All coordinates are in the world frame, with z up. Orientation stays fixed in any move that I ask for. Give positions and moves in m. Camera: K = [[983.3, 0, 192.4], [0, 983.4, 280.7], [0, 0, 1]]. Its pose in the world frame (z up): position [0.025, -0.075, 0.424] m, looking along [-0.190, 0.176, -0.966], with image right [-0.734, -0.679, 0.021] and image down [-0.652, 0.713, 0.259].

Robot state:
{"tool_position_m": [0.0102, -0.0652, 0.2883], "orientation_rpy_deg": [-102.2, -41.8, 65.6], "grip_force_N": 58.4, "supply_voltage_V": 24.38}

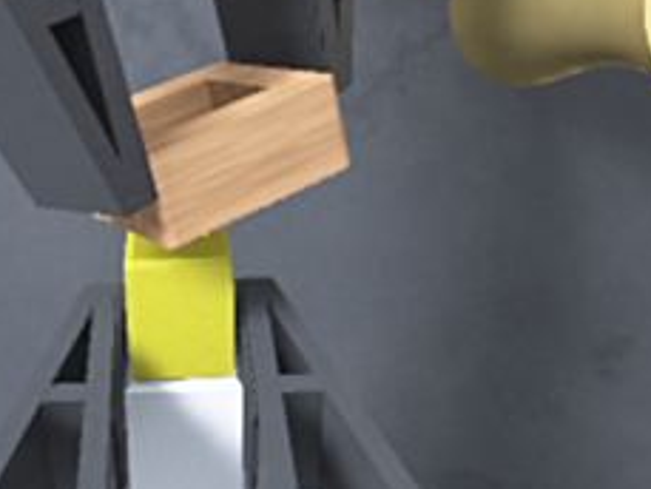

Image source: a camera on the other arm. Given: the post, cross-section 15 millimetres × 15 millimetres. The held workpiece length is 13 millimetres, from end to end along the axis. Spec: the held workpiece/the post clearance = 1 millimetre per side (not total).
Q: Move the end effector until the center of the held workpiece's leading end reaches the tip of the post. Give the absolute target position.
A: [0.0077, -0.0561, 0.2853]
